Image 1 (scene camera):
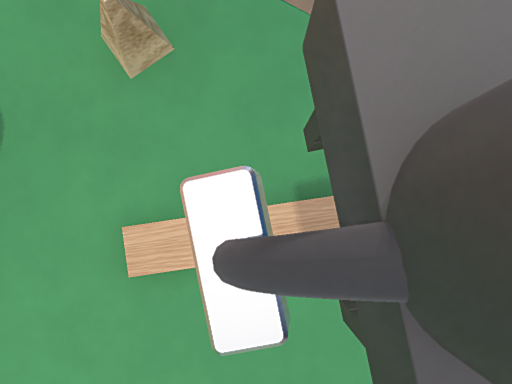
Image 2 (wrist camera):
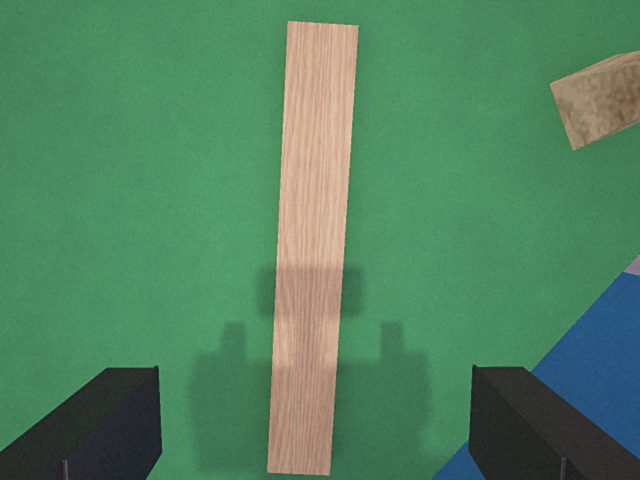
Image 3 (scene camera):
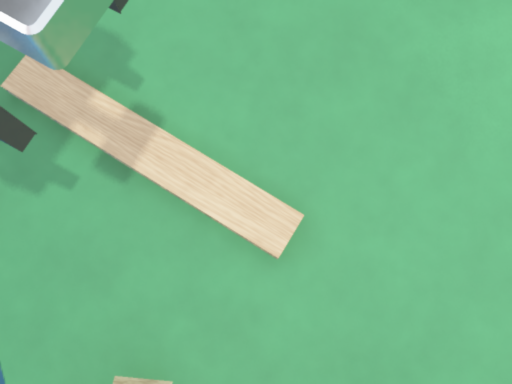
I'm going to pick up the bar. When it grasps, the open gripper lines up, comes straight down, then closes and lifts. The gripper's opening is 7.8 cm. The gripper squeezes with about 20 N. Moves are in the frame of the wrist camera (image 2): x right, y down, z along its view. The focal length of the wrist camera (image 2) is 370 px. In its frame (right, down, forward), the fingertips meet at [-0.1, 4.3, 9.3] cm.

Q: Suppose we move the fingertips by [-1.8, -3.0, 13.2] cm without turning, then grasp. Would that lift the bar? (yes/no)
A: yes

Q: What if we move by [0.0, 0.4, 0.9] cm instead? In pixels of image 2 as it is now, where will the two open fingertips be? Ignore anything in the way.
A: [174, 407] and [456, 406]

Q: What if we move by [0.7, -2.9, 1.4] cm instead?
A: [207, 288] and [476, 288]

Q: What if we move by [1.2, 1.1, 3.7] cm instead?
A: [240, 394] and [461, 393]

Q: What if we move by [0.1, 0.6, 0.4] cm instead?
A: [169, 427] and [467, 425]

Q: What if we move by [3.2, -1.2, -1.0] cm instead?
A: [285, 375] and [629, 374]

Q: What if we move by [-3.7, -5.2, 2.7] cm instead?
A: [82, 209] and [323, 210]
